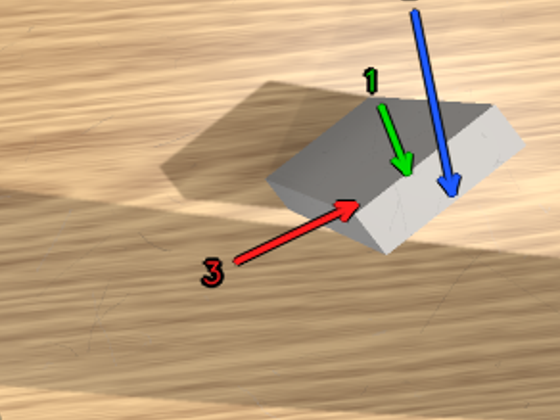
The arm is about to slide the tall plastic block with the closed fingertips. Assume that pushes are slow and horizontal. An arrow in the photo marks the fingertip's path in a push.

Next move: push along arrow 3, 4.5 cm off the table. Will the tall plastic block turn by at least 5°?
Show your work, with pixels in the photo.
The push goes from (237, 261) to (354, 205).
In the photo, it goes mostly right.
The center of mass is at (377, 164). Projected to the push's height, it's at (384, 166).
The push's line passes below the center of mass.
Pushing right, below the center of mass, turns it counterclockwise.
Answer: Yes.
